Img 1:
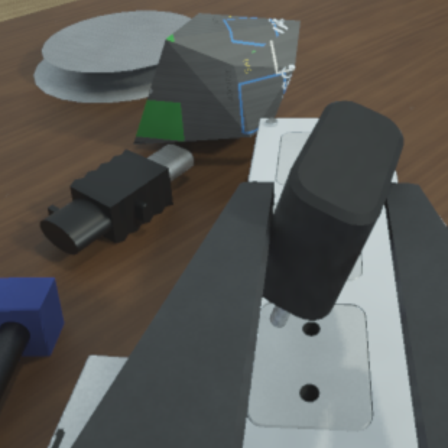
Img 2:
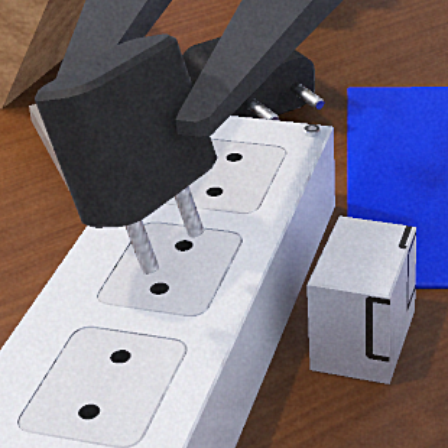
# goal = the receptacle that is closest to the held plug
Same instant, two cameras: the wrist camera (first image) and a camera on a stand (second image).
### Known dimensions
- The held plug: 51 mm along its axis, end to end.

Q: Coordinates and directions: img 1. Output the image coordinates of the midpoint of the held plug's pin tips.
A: (290, 292)
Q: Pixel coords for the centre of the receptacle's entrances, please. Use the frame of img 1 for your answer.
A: (310, 359)
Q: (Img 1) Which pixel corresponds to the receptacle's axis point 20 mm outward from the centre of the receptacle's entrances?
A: (308, 298)
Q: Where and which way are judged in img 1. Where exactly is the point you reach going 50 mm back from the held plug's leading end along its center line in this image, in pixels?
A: (350, 155)
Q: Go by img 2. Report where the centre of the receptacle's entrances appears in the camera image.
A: (172, 266)
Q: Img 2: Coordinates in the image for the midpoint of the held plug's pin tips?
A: (174, 252)
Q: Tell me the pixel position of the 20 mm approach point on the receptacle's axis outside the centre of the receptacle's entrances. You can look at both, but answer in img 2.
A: (165, 203)
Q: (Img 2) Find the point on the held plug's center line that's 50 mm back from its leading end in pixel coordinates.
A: (107, 67)
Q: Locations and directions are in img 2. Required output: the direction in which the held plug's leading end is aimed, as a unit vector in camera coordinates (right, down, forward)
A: [0.29, 0.91, 0.28]
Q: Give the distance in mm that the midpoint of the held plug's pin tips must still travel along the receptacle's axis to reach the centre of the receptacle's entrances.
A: 12.4 mm
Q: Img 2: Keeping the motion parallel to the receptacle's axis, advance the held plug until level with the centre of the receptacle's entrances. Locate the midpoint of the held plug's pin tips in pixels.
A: (178, 291)
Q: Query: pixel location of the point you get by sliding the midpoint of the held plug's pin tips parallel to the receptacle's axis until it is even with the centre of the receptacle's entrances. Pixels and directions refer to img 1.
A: (291, 327)
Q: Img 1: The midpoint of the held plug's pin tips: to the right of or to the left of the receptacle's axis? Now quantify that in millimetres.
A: Left, 4.6 mm
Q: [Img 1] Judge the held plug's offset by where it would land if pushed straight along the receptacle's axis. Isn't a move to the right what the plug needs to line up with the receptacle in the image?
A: Yes
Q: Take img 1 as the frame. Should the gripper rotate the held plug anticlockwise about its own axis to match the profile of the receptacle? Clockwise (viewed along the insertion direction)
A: Yes
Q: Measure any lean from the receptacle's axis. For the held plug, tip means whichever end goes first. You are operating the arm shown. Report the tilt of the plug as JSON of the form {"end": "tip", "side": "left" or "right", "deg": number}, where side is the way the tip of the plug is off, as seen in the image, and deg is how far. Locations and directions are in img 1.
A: {"end": "tip", "side": "left", "deg": 18}
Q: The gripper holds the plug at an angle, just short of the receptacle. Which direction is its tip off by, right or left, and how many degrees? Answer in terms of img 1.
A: Left, 18 degrees
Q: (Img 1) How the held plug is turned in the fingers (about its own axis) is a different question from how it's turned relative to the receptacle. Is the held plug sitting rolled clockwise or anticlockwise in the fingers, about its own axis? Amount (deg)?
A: Clockwise, 18°
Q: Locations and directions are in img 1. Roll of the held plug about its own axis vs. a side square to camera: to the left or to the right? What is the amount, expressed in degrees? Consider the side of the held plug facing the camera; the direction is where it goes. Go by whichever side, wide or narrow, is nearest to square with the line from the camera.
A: 0°
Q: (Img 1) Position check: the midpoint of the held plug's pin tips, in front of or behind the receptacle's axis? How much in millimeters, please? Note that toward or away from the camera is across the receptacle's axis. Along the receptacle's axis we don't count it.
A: Behind, 10.0 mm
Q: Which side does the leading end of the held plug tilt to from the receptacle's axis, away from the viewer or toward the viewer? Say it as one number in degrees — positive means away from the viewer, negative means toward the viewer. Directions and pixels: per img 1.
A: 10
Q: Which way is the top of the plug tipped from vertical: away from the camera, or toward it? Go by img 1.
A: toward
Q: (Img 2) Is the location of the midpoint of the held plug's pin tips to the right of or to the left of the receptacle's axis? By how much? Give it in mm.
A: Right, 1.0 mm
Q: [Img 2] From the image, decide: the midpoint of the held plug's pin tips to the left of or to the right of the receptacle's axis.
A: Right
